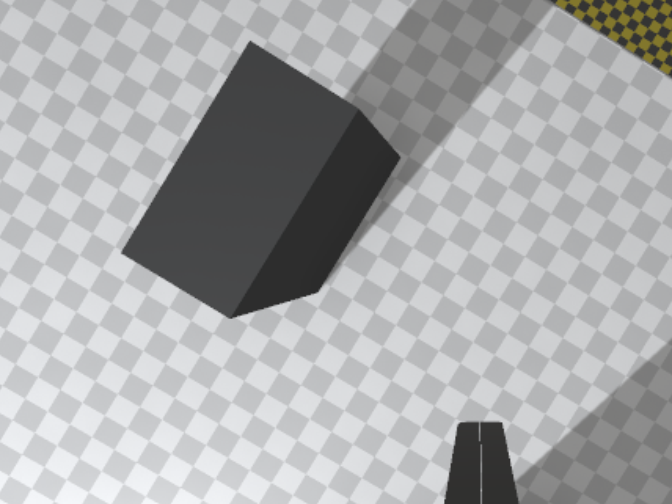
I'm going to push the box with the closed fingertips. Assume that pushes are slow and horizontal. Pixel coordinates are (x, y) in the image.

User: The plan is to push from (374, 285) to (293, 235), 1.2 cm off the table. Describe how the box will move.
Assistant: It slides, and turns clockwise by about 30° (seen from above).
